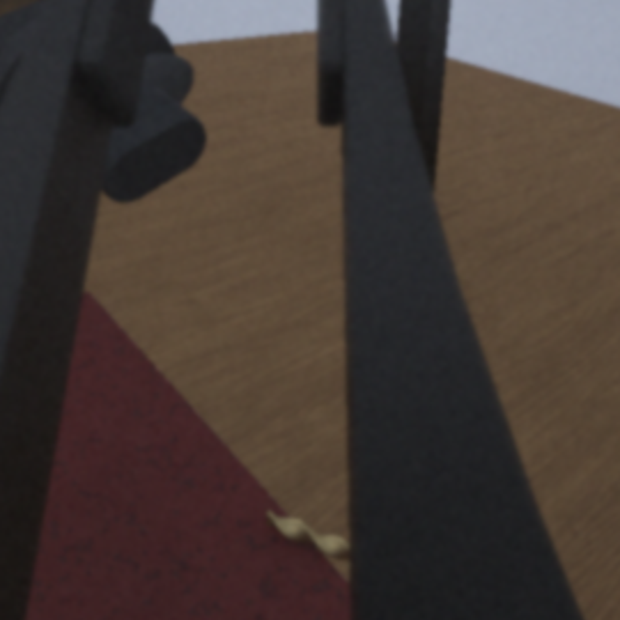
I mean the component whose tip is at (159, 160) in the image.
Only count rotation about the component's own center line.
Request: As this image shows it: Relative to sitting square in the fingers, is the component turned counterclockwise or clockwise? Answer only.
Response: Counterclockwise
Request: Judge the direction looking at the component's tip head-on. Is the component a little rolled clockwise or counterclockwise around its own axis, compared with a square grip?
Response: Counterclockwise
